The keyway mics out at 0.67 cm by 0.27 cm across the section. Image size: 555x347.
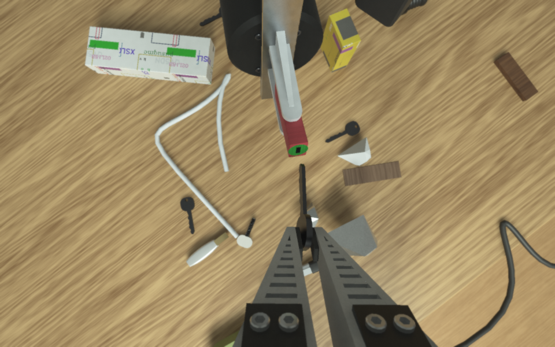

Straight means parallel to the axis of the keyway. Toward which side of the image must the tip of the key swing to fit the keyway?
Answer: Left
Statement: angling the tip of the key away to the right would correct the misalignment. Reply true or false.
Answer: false
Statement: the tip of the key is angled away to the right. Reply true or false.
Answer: true
